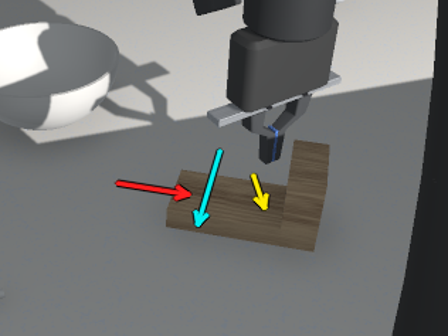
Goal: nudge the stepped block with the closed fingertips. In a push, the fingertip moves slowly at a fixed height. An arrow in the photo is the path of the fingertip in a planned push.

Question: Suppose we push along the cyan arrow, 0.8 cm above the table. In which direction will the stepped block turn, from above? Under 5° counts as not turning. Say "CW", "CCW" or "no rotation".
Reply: CCW
